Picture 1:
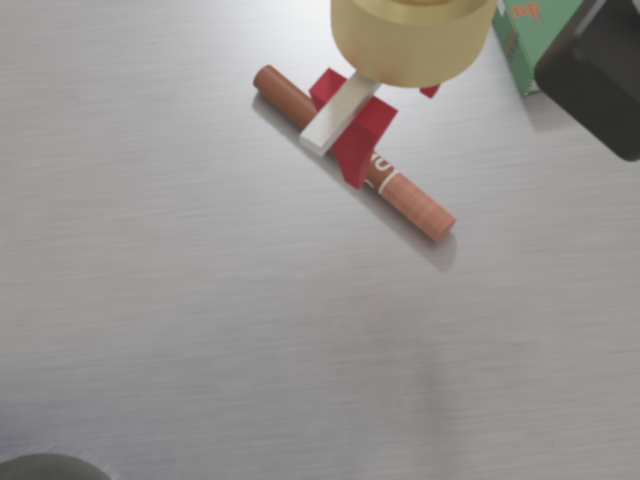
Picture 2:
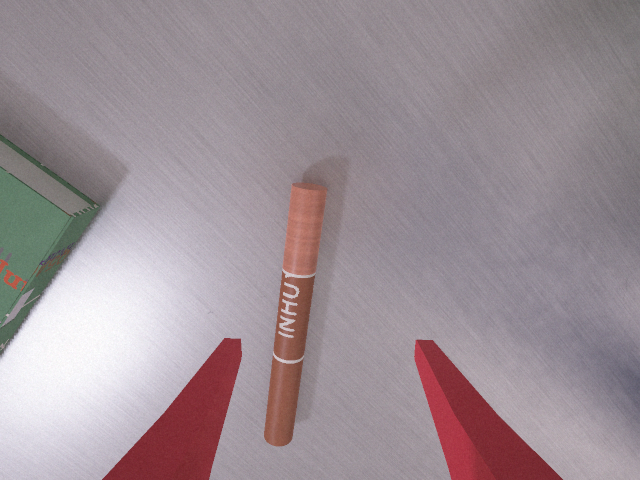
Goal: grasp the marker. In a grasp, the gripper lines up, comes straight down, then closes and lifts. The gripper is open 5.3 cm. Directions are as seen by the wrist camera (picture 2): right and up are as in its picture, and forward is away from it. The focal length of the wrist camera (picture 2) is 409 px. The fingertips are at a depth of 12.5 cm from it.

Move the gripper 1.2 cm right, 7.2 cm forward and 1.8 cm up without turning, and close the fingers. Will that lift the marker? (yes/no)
no
